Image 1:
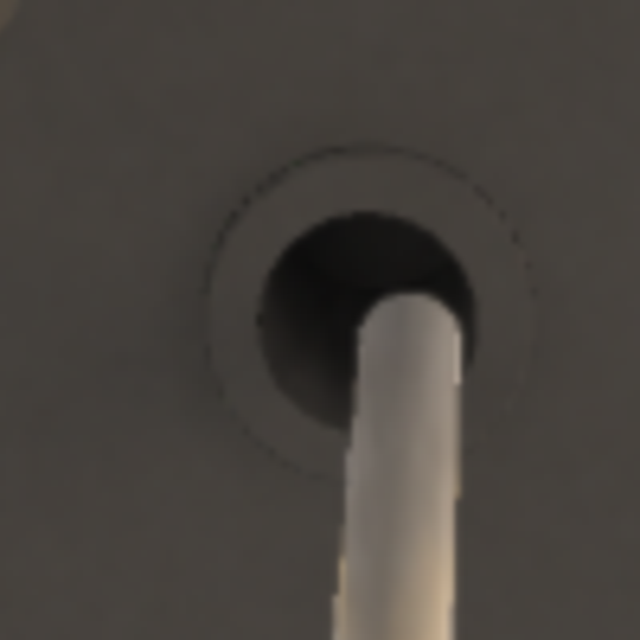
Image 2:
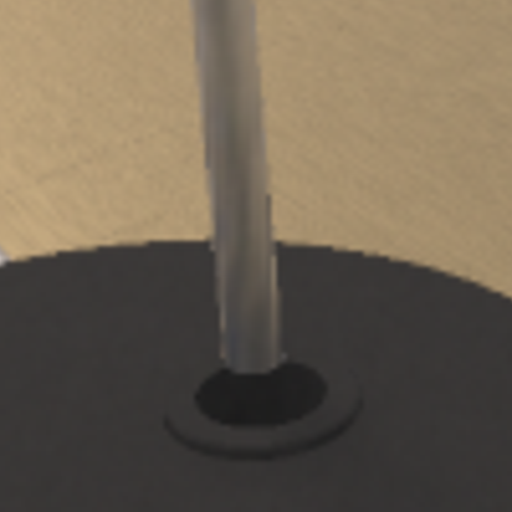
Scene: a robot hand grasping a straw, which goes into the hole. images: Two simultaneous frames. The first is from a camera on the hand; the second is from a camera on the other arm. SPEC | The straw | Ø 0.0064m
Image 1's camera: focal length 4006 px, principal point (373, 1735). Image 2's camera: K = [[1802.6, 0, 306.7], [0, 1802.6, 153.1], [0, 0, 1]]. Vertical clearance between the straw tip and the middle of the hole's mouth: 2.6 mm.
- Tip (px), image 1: (410, 344)
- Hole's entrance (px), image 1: (367, 325)
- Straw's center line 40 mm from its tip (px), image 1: (396, 580)
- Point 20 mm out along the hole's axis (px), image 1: (360, 432)
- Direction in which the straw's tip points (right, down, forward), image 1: [0.03, -0.61, 0.80]
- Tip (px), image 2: (253, 359)
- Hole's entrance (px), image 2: (261, 392)
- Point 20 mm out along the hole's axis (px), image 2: (246, 225)
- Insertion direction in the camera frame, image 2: [0.07, 0.91, 0.40]
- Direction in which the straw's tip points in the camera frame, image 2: [0.06, 0.91, 0.40]
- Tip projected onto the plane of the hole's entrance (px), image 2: (255, 380)
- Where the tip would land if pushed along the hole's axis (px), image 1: (410, 331)

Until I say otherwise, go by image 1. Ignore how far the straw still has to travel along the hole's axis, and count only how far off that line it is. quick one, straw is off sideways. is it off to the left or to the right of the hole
to the right

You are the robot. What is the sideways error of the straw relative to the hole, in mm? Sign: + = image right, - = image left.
+2.8 mm

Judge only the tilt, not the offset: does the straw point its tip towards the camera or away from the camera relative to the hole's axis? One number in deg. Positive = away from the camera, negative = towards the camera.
0
